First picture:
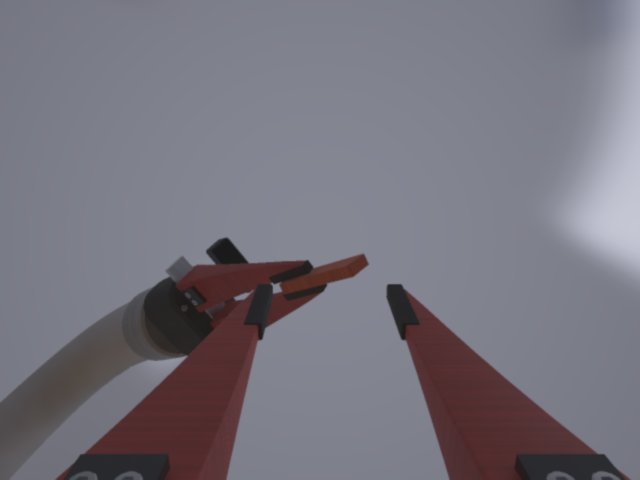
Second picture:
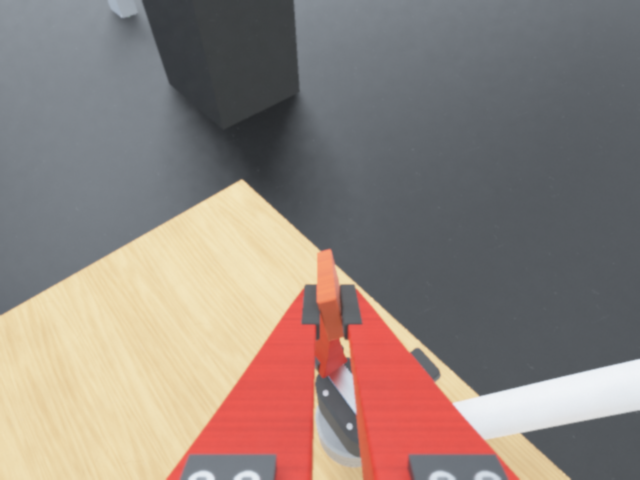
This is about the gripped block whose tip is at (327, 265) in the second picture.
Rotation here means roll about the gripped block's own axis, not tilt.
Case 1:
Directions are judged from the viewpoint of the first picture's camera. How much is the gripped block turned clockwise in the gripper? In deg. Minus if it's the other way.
15

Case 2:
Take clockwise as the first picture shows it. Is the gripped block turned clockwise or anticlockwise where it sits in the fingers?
clockwise
